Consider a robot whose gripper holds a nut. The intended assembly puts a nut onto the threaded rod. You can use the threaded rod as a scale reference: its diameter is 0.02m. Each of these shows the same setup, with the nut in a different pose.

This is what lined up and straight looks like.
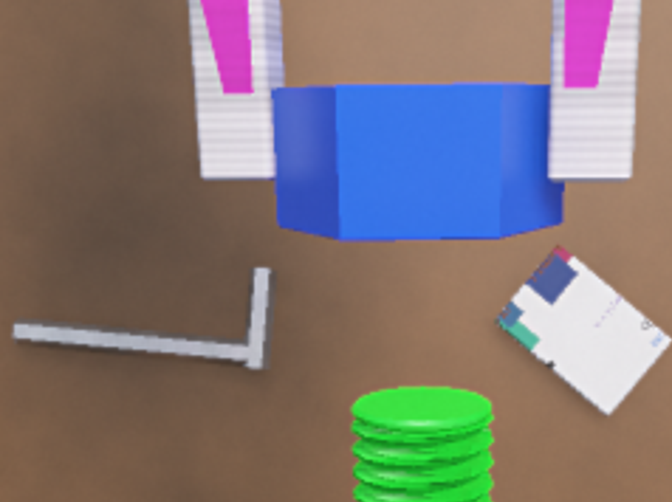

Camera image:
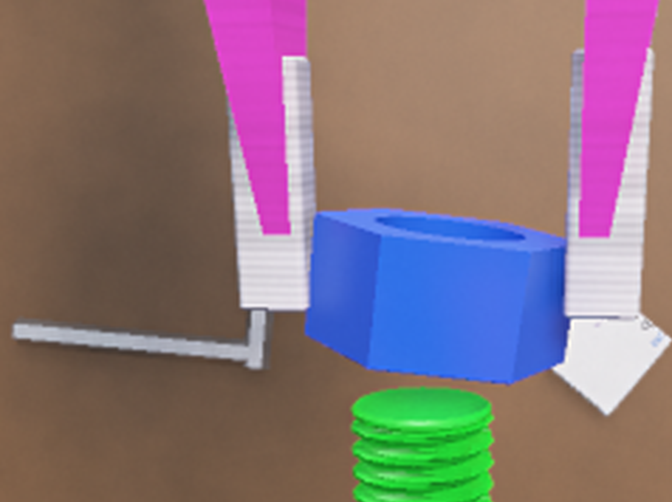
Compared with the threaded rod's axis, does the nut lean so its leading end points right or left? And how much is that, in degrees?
left, 7°

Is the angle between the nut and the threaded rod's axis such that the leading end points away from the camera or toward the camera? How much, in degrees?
0°

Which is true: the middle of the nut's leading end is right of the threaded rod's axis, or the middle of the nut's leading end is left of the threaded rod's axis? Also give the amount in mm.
right, 2 mm

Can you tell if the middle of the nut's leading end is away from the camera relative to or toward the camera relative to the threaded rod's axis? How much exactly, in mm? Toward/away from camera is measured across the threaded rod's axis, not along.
away, 7 mm

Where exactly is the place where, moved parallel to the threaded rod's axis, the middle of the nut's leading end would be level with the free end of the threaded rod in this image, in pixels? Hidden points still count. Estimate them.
[435, 389]

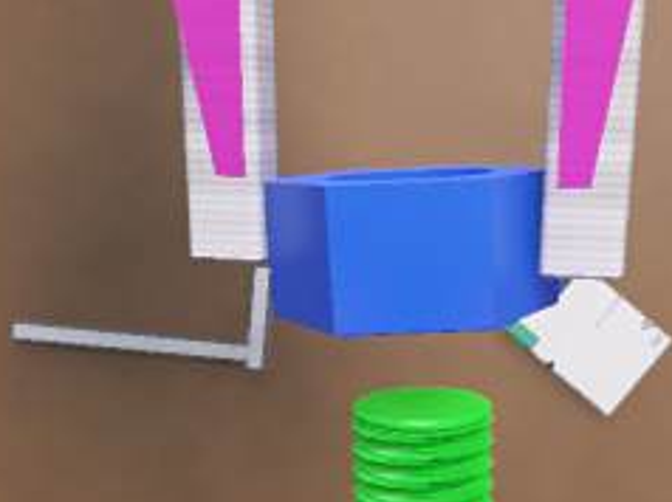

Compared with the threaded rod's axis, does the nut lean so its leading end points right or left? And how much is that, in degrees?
right, 2°

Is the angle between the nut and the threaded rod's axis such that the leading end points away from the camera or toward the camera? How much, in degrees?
0°

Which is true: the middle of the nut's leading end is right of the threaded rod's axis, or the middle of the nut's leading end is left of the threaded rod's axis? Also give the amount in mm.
left, 1 mm

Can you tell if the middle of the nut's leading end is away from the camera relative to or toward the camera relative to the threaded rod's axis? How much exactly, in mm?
toward, 4 mm

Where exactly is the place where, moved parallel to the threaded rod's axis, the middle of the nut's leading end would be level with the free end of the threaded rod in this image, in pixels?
[416, 410]

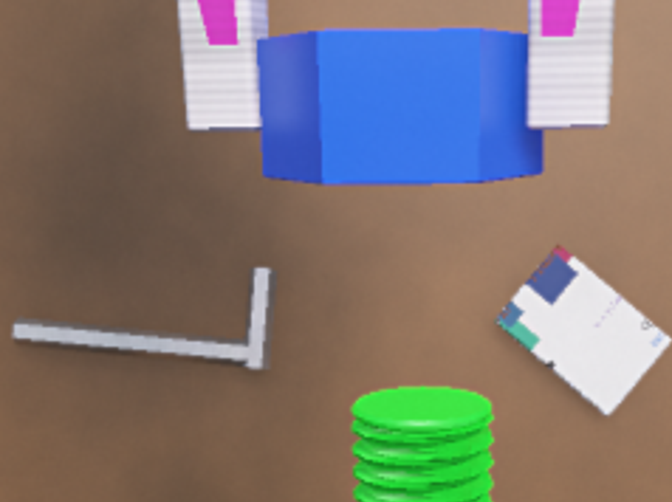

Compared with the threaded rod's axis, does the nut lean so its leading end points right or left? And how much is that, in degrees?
0°

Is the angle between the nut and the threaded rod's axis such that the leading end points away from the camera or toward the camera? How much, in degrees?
0°

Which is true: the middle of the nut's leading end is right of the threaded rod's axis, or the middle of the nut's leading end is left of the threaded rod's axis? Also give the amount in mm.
left, 2 mm

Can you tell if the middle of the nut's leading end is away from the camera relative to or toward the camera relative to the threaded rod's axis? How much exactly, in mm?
away, 5 mm

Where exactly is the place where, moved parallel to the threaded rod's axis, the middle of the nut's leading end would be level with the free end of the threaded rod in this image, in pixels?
[406, 394]

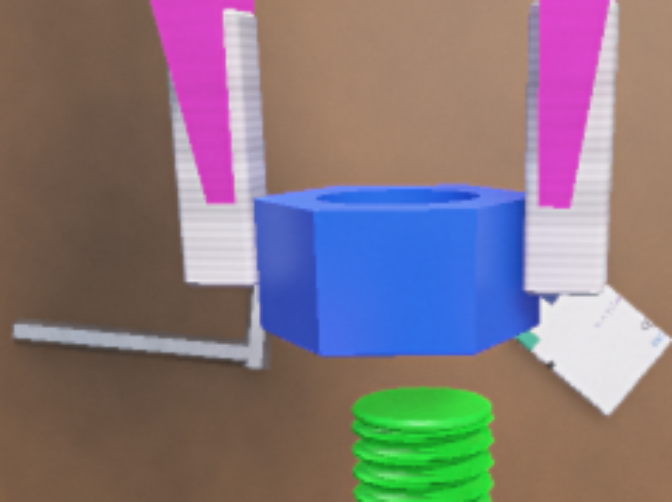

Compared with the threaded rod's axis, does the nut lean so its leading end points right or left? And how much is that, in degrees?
0°

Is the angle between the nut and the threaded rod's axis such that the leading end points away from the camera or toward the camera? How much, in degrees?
away, 1°

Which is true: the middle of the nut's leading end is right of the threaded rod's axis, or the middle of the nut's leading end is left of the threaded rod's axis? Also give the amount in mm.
left, 3 mm

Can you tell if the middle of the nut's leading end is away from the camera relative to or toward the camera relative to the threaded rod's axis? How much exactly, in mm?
toward, 1 mm

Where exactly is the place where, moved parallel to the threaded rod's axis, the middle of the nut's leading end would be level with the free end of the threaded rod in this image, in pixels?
[401, 405]
